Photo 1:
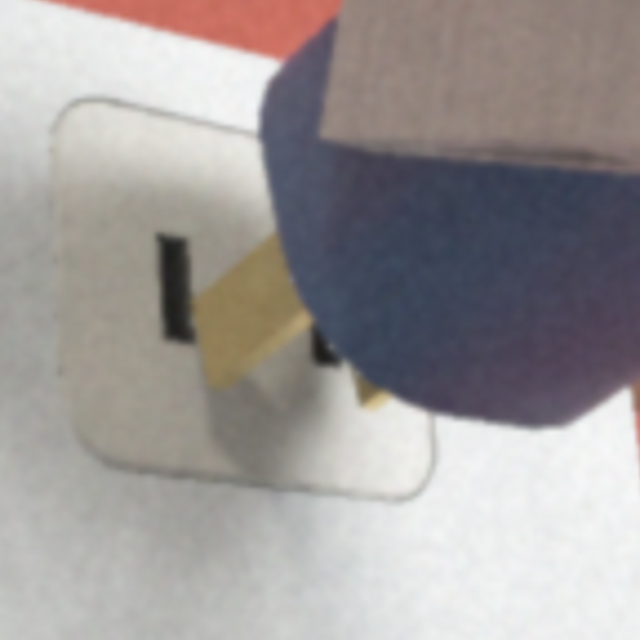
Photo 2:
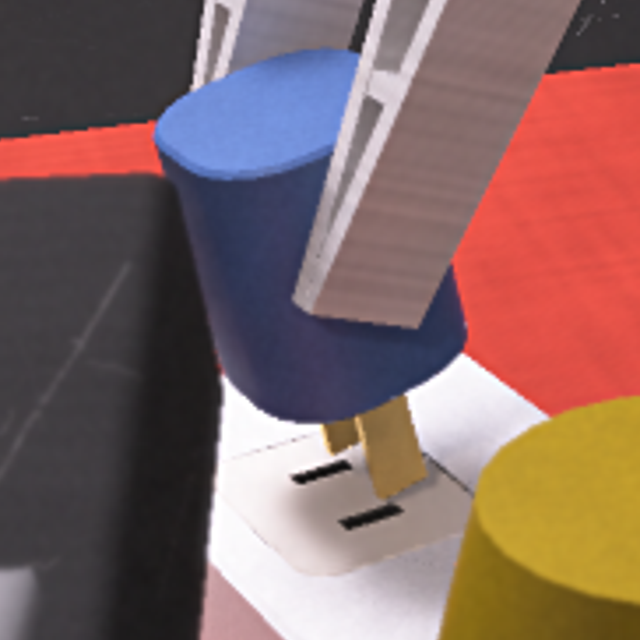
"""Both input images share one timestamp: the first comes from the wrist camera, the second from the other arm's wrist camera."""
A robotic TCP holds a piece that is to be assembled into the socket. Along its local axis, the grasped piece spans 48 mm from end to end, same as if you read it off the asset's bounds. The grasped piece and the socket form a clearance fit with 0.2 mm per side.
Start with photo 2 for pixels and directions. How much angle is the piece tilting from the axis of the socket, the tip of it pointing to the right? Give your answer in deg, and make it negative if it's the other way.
+10.1
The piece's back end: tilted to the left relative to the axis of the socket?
Yes
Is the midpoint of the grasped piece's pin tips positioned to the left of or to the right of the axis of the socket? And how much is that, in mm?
Right, 4 mm
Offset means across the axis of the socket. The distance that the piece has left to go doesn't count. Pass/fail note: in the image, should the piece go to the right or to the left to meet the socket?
To the left
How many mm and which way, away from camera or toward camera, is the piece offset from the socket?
3 mm away from the camera.
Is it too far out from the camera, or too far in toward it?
Too far out from the camera, 3 mm.
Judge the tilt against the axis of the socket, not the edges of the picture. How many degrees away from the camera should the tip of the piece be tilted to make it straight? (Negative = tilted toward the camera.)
-5.1°
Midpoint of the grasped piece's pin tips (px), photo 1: [282, 360]
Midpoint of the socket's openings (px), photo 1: [251, 302]
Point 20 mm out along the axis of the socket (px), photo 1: [447, 206]
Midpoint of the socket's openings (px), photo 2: [345, 494]
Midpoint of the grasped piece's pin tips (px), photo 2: [376, 466]
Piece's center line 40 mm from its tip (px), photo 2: [297, 173]
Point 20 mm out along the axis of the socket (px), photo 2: [336, 340]
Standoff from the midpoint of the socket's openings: 2 mm
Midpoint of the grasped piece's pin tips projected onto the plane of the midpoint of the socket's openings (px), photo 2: [377, 481]
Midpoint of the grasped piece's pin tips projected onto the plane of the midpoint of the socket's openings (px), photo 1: [263, 368]
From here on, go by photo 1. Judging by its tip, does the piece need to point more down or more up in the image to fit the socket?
up
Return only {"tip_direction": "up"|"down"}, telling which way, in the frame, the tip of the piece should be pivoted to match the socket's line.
{"tip_direction": "up"}
